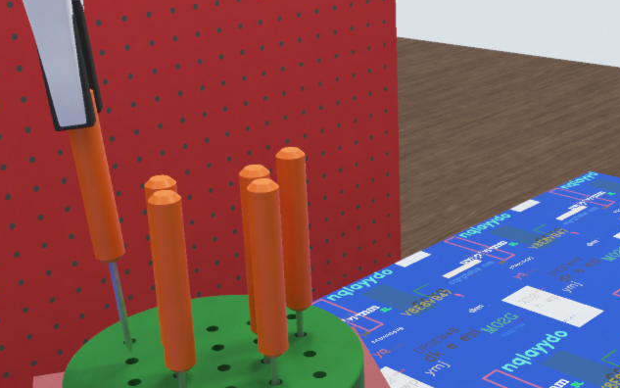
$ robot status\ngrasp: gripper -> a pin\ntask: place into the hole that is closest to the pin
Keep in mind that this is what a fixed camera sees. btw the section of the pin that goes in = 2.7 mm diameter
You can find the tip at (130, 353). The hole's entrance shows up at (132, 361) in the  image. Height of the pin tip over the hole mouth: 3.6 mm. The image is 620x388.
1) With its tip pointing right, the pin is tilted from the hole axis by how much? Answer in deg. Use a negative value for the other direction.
4
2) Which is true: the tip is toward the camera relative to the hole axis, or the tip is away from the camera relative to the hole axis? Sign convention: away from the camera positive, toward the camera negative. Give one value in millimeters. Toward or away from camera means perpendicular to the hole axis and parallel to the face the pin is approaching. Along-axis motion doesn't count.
-0.6
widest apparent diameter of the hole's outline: 14 px
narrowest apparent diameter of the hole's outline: 6 px
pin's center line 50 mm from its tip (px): (104, 227)
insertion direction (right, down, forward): [0.03, 0.95, 0.31]
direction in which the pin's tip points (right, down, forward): [0.11, 0.94, 0.33]
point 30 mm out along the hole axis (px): (123, 286)
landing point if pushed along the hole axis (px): (131, 361)
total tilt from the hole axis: 4°
